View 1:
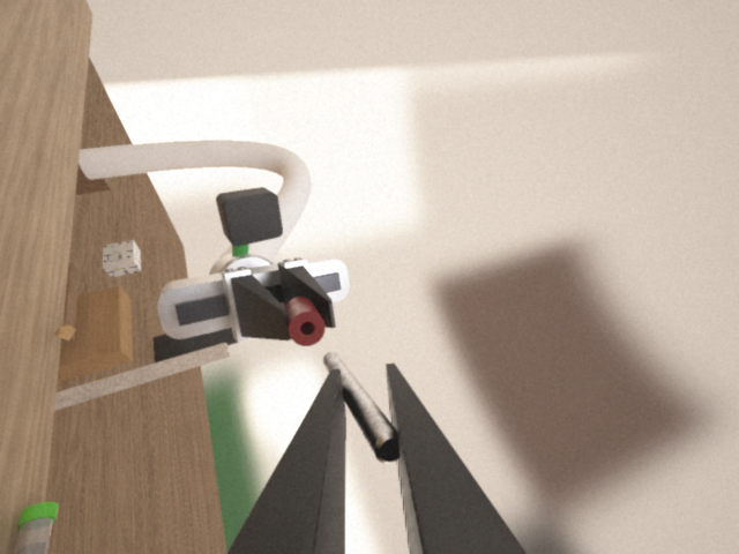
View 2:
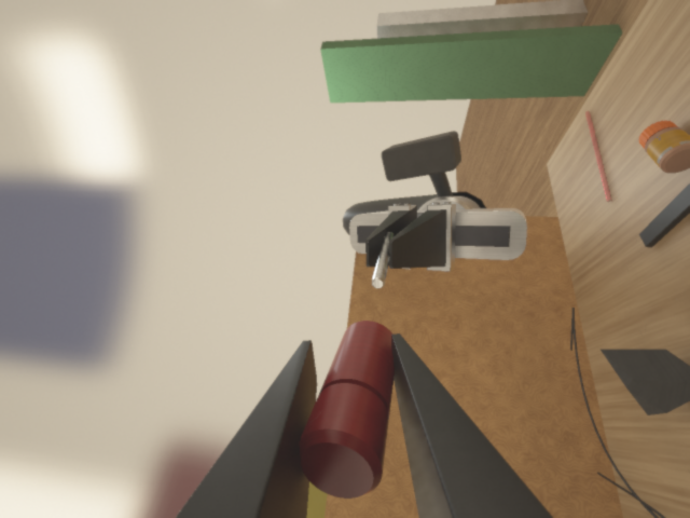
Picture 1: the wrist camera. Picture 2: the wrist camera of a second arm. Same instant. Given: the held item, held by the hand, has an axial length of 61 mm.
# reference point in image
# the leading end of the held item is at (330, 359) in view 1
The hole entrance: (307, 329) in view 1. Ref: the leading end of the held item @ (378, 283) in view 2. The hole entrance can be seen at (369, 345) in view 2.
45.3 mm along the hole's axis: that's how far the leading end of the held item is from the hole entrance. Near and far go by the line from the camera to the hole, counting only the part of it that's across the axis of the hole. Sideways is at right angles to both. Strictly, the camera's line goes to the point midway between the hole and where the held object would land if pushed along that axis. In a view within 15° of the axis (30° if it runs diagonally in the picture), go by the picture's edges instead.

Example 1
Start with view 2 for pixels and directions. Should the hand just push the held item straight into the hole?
Not yet. Tilt the held item's tail end 5° to the far side, pivoting on its tip. Move the held item 3.1 mm right. Then push it straight in.

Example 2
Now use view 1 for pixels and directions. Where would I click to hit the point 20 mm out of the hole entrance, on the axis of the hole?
(312, 341)

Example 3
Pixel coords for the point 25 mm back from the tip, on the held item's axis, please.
(346, 382)

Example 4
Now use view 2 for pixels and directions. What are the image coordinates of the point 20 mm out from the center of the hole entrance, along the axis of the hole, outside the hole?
(377, 313)

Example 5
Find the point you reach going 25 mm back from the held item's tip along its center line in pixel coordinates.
(383, 260)

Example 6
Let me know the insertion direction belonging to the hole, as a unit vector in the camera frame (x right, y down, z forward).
[-0.22, 0.33, -0.92]

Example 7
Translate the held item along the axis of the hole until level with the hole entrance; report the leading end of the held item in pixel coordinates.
(359, 342)

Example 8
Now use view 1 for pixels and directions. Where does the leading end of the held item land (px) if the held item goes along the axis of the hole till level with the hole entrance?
(313, 326)

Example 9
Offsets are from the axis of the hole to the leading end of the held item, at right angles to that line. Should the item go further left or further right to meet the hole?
left

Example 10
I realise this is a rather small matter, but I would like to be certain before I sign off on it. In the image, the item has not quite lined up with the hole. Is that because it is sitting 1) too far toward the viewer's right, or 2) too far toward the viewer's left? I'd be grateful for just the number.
1
